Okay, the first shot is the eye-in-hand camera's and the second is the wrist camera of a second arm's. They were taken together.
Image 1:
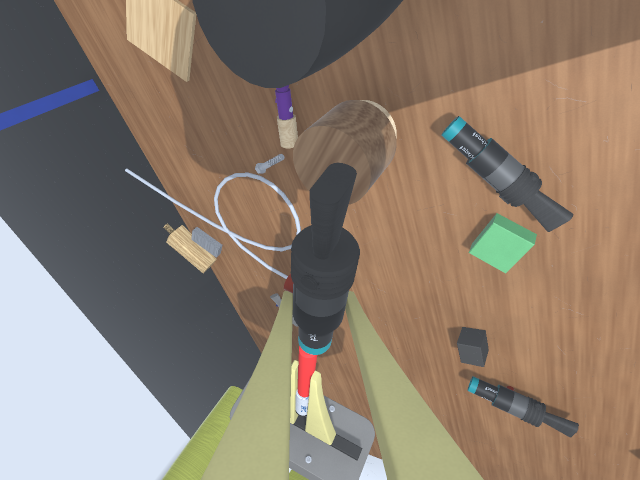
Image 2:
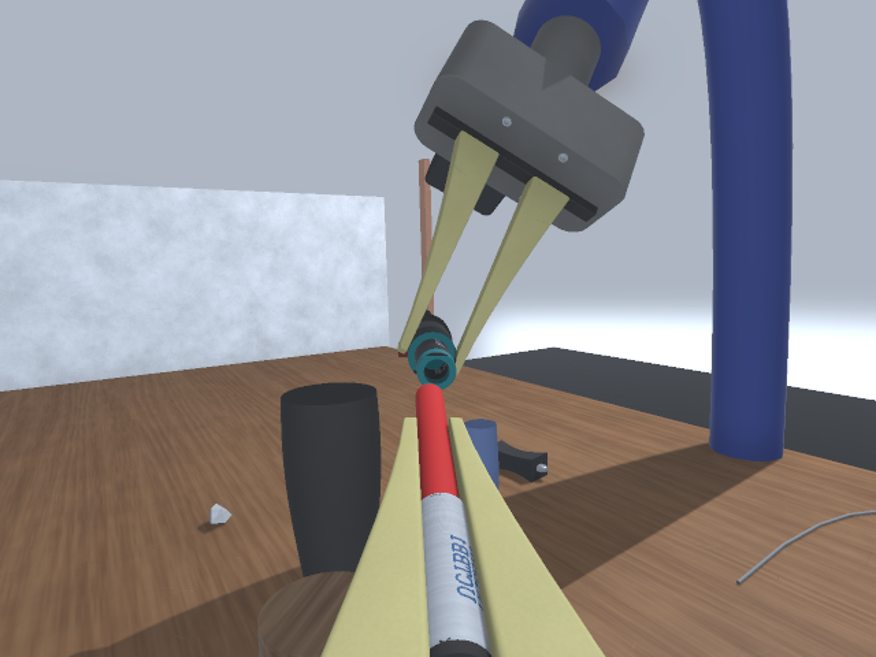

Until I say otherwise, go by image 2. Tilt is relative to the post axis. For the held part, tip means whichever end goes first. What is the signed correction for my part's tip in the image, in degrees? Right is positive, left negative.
-2.0°
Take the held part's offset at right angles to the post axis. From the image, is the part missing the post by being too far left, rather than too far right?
No
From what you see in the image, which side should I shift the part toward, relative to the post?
The left
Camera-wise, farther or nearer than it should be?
Nearer
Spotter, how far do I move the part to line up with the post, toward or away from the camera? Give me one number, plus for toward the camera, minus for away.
-1.6 mm
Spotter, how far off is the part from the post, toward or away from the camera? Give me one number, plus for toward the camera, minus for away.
+1.6 mm
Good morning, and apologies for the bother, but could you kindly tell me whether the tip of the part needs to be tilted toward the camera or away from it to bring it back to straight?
Away
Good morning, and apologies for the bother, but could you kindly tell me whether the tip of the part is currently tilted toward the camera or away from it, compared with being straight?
Toward
